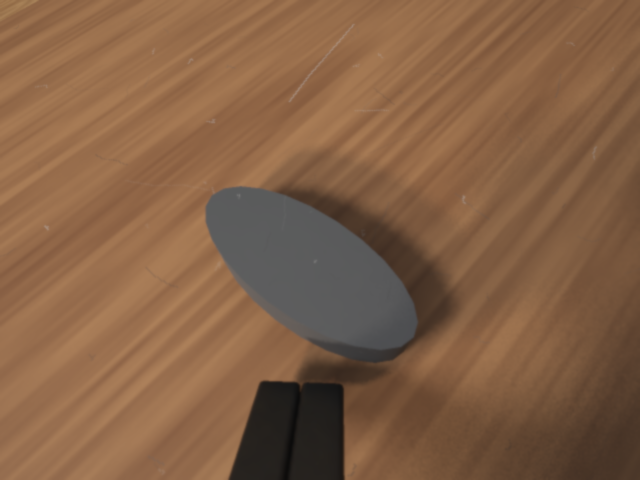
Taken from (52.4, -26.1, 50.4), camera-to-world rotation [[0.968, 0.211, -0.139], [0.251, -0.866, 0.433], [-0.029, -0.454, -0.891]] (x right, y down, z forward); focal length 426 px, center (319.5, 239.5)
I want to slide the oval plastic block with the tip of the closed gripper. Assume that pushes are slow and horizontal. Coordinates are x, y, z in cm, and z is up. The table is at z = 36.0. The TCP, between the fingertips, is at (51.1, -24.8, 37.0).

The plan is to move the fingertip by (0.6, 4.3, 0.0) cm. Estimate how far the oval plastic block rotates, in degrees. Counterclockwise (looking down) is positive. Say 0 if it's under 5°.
37

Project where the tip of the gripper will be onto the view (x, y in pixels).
(352, 272)

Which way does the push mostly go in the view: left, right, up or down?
up

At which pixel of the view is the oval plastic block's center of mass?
(305, 271)
